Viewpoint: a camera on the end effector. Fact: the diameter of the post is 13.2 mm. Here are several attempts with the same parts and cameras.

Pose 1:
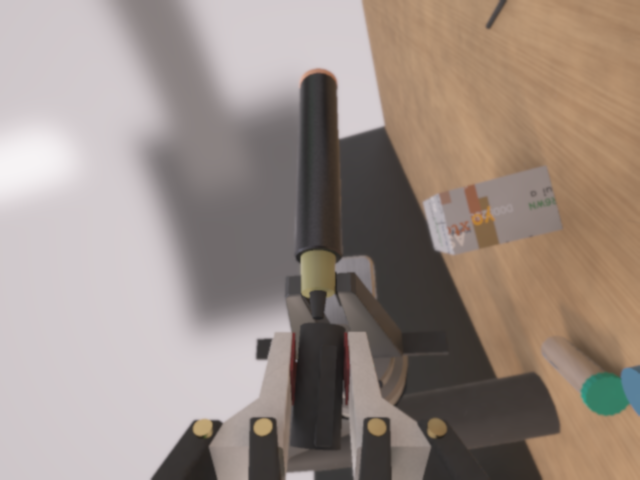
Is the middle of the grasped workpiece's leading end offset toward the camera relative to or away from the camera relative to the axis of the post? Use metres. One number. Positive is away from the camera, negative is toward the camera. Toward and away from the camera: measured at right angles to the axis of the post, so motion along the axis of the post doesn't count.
-0.0002
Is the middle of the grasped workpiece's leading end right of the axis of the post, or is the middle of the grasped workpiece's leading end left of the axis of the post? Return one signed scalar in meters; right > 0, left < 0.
0.0017
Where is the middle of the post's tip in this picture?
(318, 318)

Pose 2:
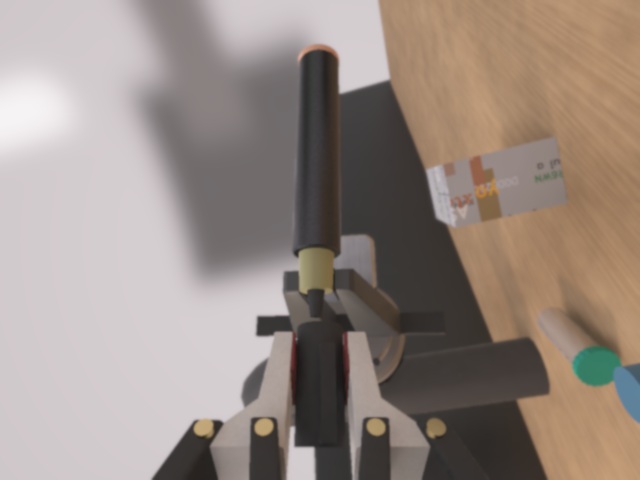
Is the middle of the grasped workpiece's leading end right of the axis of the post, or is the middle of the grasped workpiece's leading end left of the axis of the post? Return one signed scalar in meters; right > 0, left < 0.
0.0016
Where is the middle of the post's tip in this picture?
(315, 316)

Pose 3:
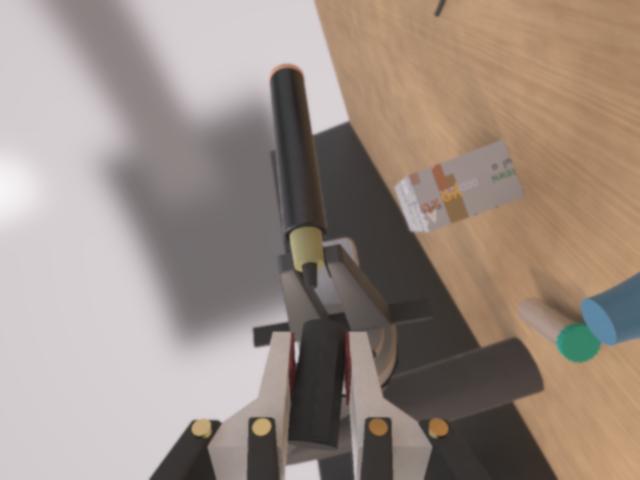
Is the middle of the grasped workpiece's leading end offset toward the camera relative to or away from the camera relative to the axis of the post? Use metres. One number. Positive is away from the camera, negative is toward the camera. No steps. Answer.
-0.0066
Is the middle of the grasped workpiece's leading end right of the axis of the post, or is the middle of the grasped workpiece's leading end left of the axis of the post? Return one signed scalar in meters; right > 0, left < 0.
0.0030
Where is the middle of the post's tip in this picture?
(312, 287)

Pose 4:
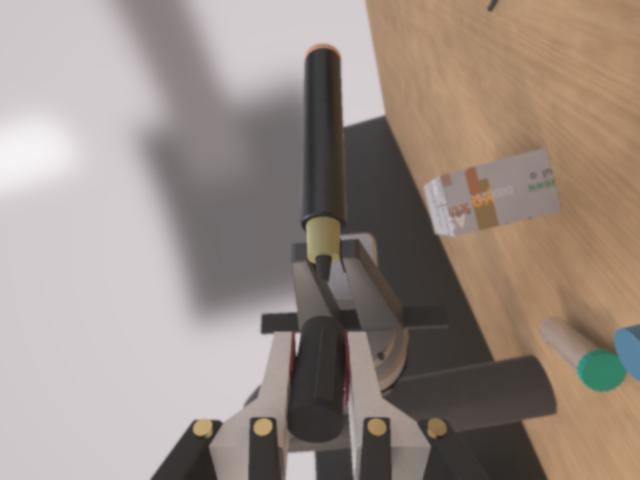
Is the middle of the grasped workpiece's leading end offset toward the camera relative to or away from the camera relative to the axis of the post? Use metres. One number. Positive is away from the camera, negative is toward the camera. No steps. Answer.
0.0054
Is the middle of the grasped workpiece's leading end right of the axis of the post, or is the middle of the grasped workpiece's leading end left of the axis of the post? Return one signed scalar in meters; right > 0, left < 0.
-0.0002
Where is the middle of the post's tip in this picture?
(323, 281)
